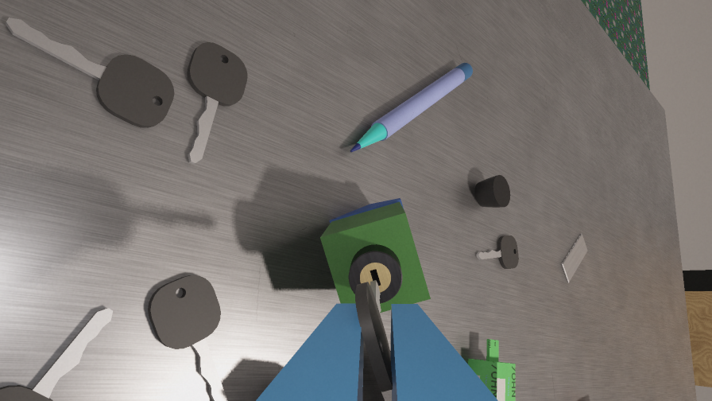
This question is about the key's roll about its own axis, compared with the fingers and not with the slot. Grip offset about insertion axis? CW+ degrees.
-16°
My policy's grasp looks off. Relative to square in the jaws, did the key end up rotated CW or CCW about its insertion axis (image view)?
CCW
